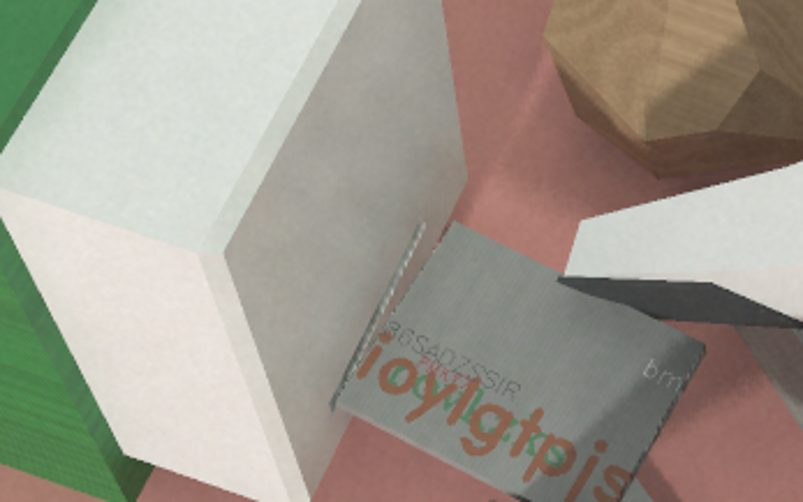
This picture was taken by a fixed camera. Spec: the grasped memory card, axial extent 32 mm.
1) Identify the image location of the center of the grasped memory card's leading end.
(396, 311)
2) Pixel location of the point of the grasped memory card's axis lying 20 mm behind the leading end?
(555, 391)
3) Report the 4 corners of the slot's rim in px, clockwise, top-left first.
(422, 217), (424, 228), (333, 413), (329, 403)
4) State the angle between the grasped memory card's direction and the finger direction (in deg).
45
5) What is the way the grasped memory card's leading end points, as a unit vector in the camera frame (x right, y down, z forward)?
[-0.89, -0.41, 0.22]
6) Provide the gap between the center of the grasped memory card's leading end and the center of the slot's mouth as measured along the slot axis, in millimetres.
3.0
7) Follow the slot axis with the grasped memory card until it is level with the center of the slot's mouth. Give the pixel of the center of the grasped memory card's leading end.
(370, 303)
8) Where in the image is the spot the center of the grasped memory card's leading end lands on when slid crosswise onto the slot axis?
(403, 321)
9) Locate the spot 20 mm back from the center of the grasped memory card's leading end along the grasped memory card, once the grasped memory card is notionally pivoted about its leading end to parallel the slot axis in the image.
(567, 368)
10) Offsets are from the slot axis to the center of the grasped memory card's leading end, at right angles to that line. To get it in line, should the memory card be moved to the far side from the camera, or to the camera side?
To the far side from the camera, 4.1 mm.
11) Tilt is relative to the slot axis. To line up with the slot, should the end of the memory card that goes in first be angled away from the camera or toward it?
toward
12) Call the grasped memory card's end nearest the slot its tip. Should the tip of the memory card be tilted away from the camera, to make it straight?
No
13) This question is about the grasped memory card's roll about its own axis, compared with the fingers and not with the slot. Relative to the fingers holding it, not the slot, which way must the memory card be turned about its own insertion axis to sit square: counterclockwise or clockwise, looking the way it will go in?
Counterclockwise
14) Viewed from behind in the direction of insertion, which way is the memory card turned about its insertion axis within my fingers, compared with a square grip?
Clockwise
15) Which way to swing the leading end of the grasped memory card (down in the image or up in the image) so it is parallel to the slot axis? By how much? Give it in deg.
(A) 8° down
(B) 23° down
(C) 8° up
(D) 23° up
A
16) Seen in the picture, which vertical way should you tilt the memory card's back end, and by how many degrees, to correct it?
Up, 8°
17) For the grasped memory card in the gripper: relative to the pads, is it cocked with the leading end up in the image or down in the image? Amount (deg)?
11° up
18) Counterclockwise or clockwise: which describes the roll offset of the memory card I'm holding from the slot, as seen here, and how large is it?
Counterclockwise, 3°.
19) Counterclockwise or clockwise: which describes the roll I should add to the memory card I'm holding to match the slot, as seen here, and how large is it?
Clockwise, 3°.
